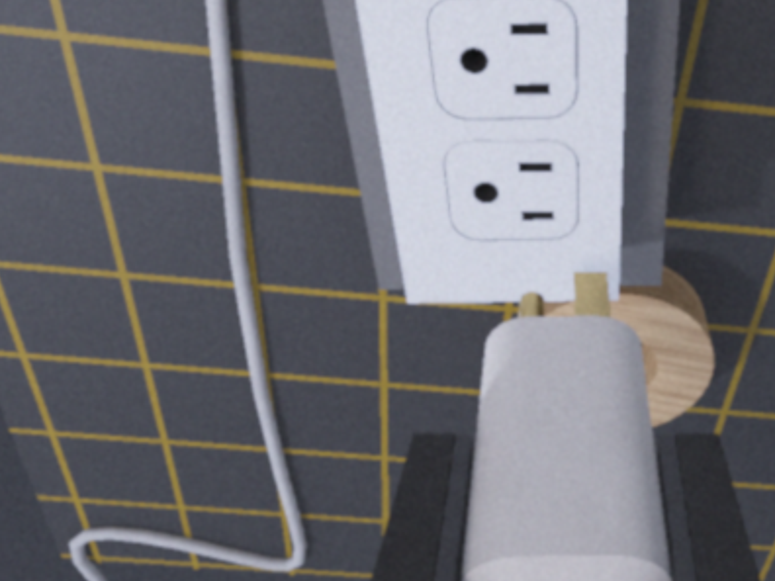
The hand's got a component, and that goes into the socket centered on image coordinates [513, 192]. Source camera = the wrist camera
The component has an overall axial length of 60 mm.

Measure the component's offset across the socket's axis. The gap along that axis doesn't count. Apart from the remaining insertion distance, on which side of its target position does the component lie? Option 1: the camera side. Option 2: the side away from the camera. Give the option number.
2
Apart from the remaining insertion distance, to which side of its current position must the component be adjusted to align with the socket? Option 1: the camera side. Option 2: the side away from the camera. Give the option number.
1
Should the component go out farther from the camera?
No
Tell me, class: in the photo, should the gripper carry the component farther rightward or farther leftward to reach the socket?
It should carry it farther leftward.
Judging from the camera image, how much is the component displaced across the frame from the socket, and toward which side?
11.3 mm toward the right
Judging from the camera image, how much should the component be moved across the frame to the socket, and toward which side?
11.3 mm toward the left
